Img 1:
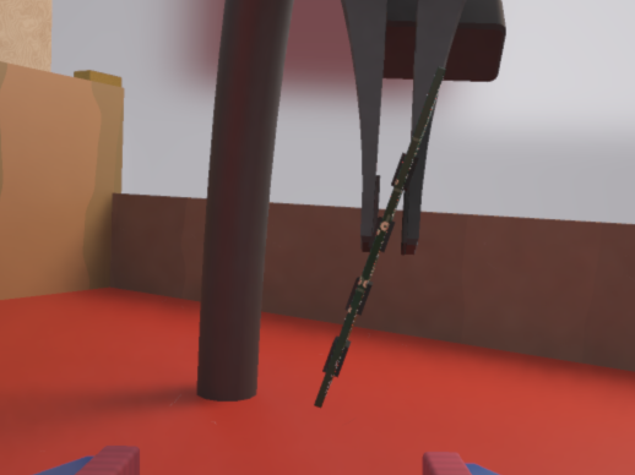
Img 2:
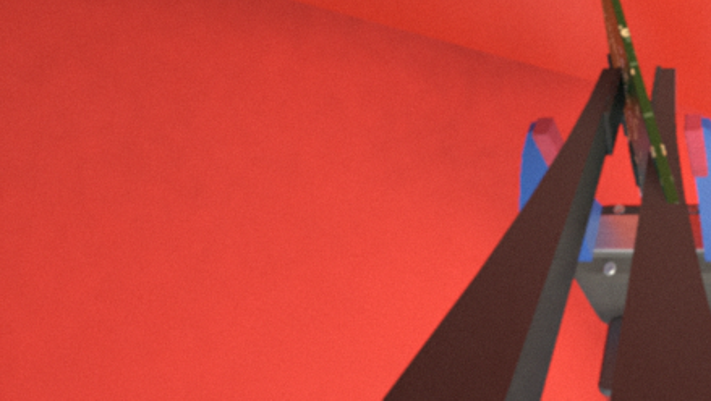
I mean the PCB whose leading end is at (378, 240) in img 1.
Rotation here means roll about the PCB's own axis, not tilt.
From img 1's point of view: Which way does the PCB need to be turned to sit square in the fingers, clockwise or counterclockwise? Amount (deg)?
17° counterclockwise
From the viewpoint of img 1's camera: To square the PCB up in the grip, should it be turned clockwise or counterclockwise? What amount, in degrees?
17° counterclockwise
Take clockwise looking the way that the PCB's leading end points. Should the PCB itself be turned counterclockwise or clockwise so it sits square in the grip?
Clockwise
